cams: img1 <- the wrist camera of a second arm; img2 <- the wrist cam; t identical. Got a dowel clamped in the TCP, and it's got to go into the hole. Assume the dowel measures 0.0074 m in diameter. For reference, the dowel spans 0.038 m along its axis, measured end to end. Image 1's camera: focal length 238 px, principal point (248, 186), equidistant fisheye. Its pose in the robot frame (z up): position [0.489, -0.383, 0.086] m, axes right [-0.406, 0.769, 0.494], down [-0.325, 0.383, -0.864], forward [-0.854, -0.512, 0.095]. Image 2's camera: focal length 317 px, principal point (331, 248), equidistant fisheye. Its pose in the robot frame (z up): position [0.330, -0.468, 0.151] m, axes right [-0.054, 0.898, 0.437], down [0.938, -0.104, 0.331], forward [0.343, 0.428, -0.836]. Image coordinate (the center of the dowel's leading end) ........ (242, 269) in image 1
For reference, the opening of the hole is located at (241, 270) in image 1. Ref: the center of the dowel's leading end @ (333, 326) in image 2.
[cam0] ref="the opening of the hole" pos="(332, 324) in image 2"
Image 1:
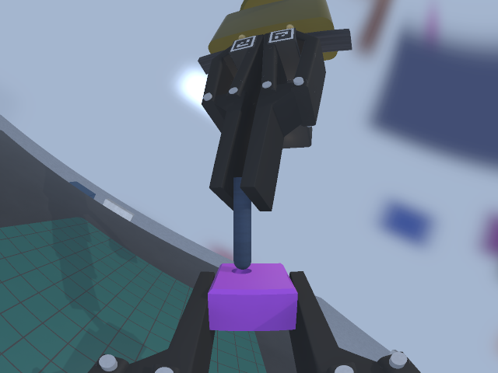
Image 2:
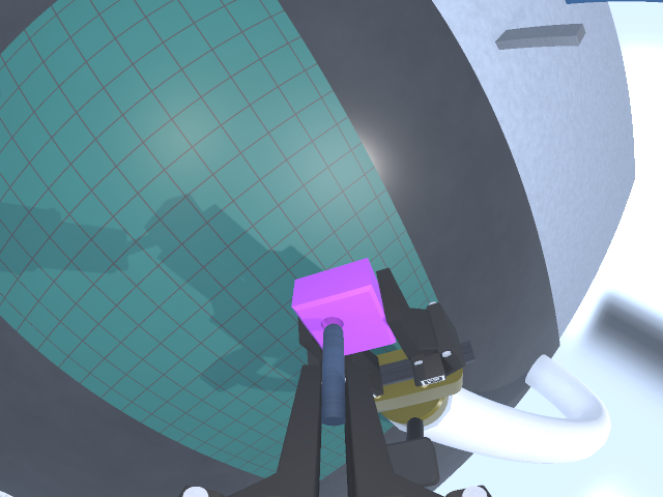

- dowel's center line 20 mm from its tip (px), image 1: (242, 222)
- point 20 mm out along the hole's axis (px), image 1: (241, 224)
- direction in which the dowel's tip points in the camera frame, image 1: [0.00, 1.00, -0.05]
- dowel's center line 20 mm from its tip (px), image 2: (333, 371)
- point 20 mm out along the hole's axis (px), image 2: (332, 369)
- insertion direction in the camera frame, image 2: [0.00, -0.59, 0.80]
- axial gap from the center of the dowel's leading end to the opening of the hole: 0.8 mm
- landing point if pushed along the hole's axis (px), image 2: (333, 324)
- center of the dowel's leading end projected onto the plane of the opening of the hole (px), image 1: (242, 270)
